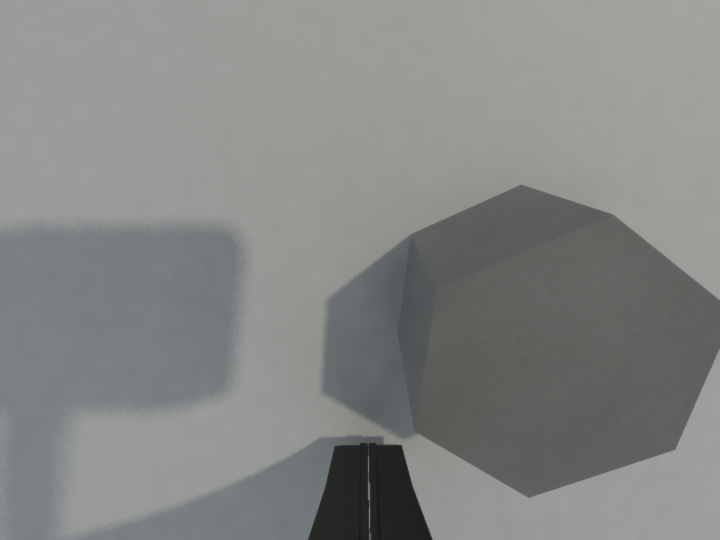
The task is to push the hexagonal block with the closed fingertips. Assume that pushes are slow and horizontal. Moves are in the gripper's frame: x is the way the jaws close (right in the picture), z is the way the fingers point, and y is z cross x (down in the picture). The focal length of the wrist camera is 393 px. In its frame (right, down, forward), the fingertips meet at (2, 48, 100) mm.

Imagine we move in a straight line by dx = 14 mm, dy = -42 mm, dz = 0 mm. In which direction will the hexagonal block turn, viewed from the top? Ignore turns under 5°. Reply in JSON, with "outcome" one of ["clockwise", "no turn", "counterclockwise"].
{"outcome": "clockwise"}
